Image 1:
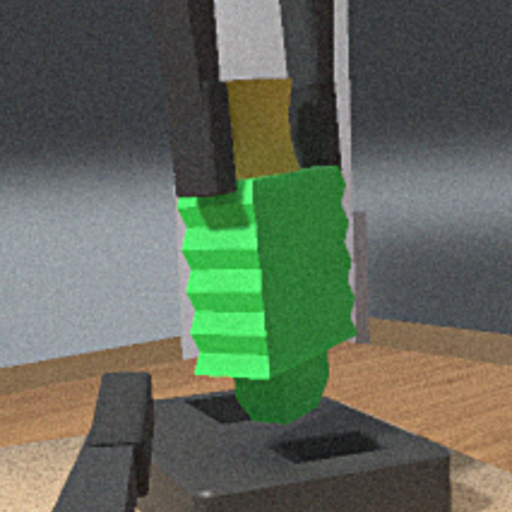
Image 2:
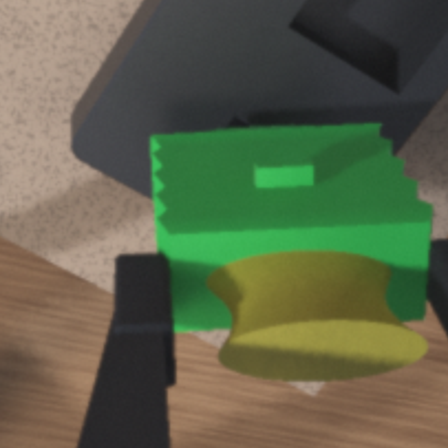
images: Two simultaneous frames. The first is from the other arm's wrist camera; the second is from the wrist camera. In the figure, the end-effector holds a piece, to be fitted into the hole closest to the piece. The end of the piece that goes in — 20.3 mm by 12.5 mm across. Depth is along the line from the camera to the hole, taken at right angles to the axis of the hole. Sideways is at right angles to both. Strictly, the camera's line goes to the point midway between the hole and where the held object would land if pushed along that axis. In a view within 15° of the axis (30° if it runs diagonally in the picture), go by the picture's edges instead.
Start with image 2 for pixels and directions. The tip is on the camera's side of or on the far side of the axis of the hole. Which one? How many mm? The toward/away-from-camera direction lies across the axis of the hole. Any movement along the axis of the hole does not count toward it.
Camera's side, 9.3 mm
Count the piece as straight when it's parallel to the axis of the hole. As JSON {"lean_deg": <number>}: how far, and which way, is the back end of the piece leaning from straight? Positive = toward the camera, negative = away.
{"lean_deg": 3}
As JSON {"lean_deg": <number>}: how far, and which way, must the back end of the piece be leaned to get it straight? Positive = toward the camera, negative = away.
{"lean_deg": -3}
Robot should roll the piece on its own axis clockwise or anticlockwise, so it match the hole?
clockwise
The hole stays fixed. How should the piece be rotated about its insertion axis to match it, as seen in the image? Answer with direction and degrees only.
clockwise 35 degrees
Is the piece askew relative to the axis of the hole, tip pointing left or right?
Right
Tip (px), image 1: (286, 413)
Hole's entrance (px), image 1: (328, 446)
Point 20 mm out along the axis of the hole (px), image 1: (325, 356)
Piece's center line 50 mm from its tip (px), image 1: (265, 188)
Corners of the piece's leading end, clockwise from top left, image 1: (253, 421), (284, 403), (318, 406), (287, 424)
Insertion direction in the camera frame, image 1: [0.05, 0.99, 0.12]
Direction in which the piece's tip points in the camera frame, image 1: [0.10, 0.98, 0.14]
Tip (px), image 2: (256, 147)
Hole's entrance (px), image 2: (261, 174)
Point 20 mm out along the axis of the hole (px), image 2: (279, 219)
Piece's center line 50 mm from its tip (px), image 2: (295, 269)
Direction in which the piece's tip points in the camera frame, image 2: [0.02, -0.39, 0.92]
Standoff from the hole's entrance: 6.8 mm
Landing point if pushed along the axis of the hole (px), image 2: (250, 134)
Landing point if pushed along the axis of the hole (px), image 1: (287, 443)
